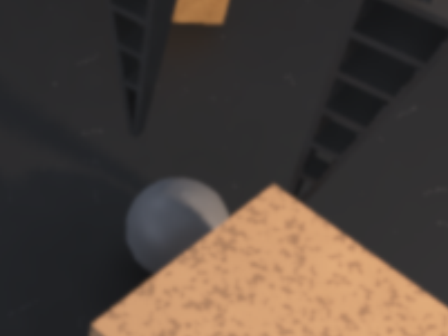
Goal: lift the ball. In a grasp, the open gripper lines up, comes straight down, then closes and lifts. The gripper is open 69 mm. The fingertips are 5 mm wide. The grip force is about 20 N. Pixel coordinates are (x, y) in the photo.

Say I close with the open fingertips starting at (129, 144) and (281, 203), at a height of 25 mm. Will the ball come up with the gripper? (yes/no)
no
